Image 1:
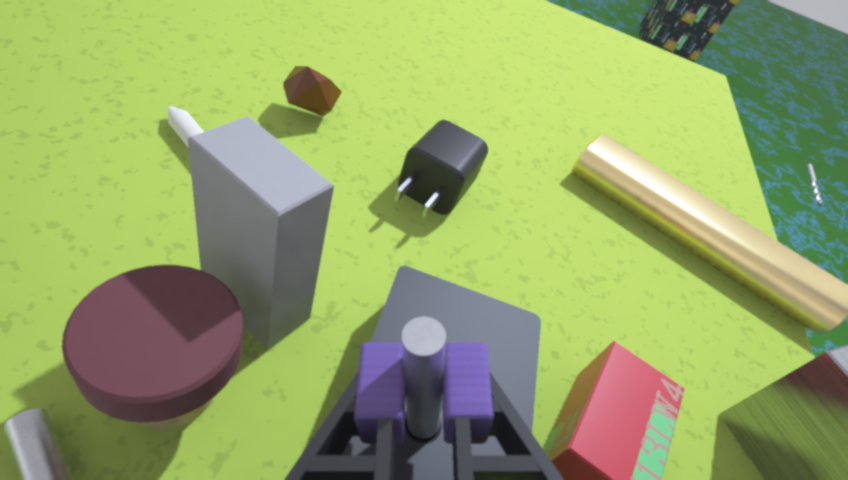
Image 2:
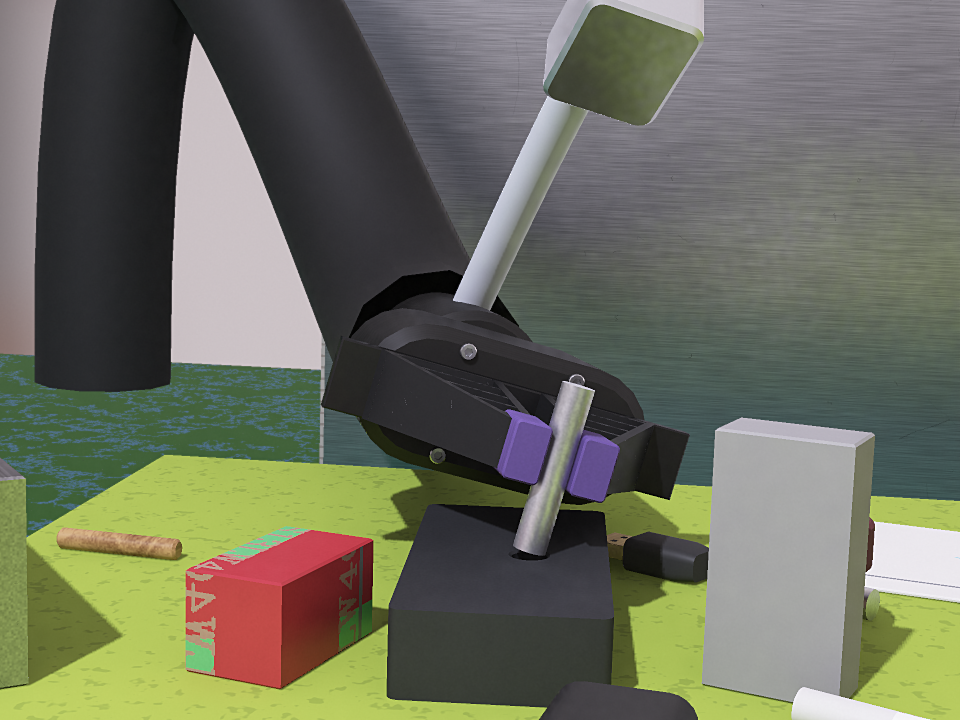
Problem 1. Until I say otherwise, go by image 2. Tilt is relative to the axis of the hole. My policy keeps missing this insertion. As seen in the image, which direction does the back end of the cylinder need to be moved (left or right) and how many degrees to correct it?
Left, 15 degrees
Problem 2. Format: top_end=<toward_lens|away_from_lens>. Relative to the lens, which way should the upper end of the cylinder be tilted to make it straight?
top_end=toward_lens
